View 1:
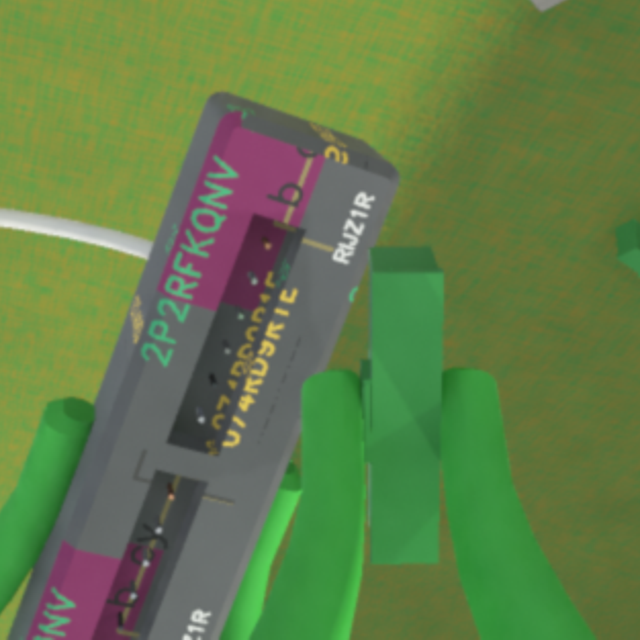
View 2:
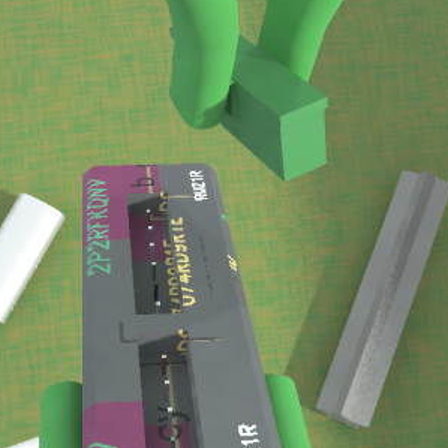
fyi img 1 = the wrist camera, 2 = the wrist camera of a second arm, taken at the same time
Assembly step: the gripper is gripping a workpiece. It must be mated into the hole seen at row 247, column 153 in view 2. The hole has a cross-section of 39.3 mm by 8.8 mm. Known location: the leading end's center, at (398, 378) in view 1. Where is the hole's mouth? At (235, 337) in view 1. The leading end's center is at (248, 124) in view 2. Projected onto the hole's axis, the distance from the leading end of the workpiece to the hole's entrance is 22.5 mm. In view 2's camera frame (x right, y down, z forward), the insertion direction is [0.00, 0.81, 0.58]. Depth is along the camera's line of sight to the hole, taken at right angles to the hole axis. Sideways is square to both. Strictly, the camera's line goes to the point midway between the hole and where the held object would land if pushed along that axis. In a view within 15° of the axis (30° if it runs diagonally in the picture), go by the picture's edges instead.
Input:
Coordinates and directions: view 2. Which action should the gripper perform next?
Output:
Tilt the workpiece's rear end 10 degrees to the right and 5 degrees away from the viewer, pivoting on its leading end. Roll it 22 degrees clockwise, as seen from its rear end. Shift the workpiece 17.1 mm to the left and 10.5 mm toward the viewer. Then guide it straight in.
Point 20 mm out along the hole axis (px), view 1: (254, 389)
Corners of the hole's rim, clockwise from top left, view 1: (253, 212), (306, 229), (218, 456), (165, 443)
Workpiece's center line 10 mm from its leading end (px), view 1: (403, 408)
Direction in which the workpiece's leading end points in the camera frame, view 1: [-0.05, -0.22, 0.97]
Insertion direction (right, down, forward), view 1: [-0.23, -0.22, 0.95]
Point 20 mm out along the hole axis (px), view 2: (154, 160)
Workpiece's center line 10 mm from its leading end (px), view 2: (243, 79)
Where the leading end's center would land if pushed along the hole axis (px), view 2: (239, 221)
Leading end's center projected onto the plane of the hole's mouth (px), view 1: (361, 322)
